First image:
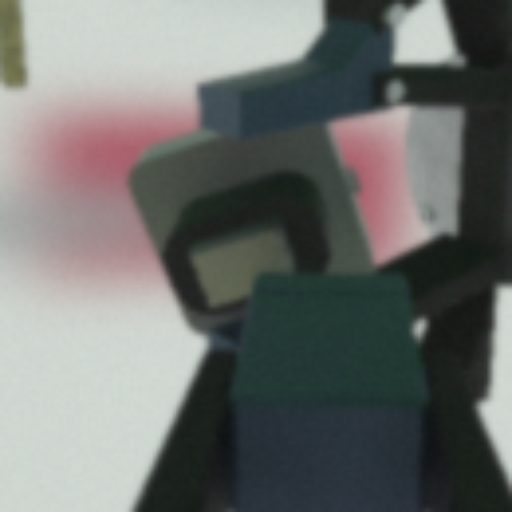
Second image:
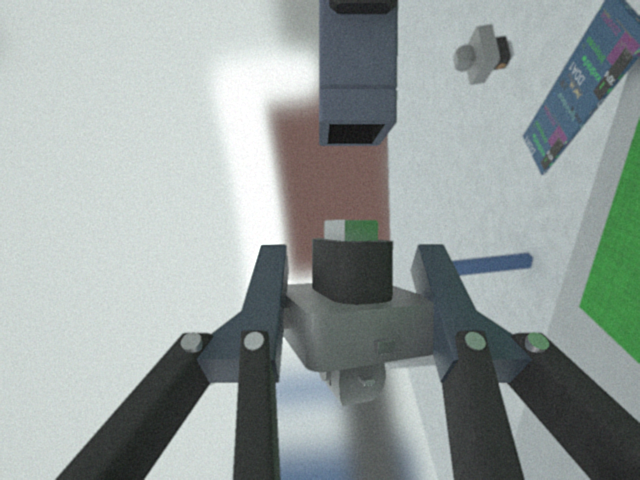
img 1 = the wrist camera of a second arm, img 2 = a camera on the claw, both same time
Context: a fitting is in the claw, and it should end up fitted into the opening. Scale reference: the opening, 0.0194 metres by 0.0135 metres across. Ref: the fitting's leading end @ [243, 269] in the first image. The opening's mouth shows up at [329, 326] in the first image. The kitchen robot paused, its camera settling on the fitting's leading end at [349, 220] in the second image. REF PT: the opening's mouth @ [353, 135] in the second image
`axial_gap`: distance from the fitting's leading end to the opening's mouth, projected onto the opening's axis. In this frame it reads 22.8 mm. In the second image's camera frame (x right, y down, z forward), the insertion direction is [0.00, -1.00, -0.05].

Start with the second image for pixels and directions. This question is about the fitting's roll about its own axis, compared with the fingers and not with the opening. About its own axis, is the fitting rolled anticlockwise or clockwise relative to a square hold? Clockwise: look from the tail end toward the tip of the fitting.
Clockwise

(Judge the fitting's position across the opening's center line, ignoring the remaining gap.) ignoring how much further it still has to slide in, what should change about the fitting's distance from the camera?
make it closer

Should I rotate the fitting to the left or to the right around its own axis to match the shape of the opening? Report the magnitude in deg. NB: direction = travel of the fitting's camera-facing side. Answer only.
Left, 19.3°

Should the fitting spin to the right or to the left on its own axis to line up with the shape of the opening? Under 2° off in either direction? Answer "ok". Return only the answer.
Left
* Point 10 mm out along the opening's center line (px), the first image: [329, 301]
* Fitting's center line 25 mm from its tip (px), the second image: [349, 297]
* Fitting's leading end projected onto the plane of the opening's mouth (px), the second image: [350, 148]
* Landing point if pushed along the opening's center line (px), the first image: [230, 321]
